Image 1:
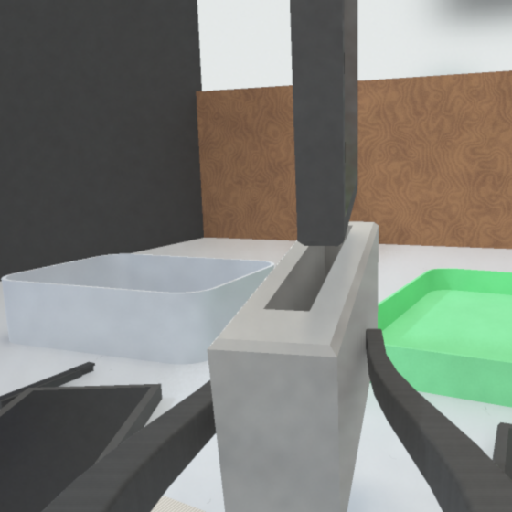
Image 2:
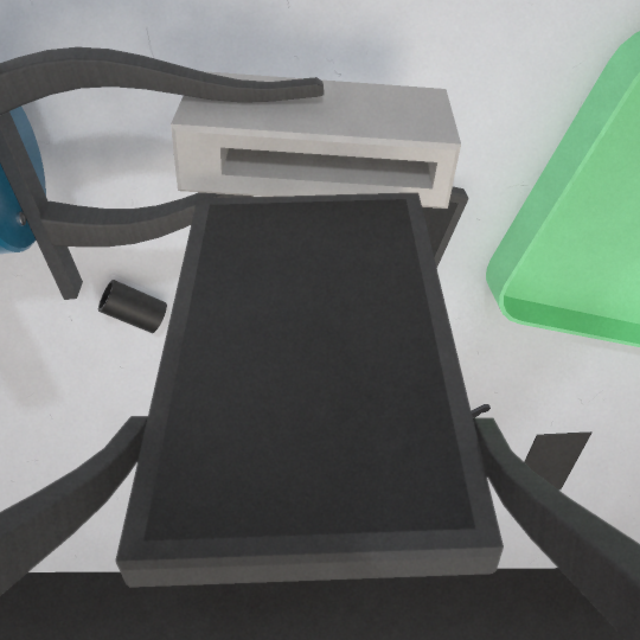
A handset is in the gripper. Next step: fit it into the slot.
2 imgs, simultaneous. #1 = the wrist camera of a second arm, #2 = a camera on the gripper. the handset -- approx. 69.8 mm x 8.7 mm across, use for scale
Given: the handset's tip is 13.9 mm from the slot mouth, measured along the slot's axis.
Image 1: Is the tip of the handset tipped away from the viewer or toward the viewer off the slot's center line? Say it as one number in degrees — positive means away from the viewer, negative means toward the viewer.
-3
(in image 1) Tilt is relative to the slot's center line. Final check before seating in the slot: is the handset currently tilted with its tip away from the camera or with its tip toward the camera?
It is tilted with its tip 3° toward the camera.
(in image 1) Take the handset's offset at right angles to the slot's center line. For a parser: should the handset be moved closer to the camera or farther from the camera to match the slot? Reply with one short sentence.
It should be moved farther from the camera.
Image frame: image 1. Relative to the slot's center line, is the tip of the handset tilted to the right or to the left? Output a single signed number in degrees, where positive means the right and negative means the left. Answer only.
-1
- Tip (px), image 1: (335, 213)
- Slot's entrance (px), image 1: (318, 257)
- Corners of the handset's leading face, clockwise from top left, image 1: (333, 193), (353, 193), (338, 246), (304, 245)
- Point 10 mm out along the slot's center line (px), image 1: (317, 222)
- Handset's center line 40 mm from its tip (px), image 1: (333, 42)
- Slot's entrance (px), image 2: (328, 168)
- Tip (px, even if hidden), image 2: (308, 205)
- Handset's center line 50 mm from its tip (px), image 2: (309, 306)
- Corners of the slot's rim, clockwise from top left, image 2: (220, 147), (437, 162), (432, 188), (221, 174)
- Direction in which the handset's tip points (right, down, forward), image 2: [-0.03, -0.68, 0.74]
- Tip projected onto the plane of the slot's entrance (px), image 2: (310, 183)
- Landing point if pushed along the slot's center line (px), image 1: (336, 265)
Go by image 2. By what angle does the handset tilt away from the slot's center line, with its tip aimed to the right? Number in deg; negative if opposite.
-3
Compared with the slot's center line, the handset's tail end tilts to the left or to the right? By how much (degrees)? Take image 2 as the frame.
Right, 3 deg
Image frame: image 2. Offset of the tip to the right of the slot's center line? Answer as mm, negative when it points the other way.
-6
